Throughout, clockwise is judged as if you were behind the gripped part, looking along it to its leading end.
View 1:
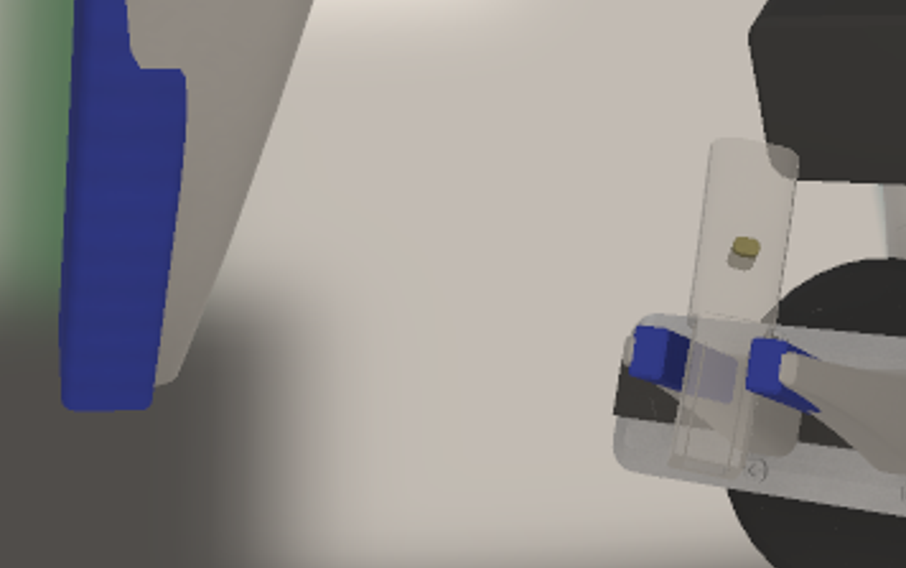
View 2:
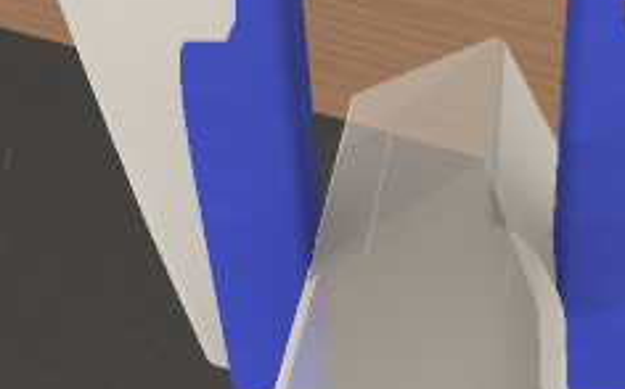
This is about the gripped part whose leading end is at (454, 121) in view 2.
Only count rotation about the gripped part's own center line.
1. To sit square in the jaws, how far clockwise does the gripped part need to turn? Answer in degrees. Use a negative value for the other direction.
26
